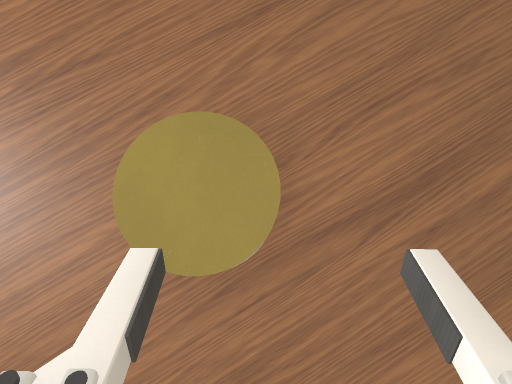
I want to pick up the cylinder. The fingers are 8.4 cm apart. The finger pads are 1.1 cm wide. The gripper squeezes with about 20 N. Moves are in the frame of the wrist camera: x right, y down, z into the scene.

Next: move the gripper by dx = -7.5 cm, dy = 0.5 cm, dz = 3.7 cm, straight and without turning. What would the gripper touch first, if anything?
The cylinder
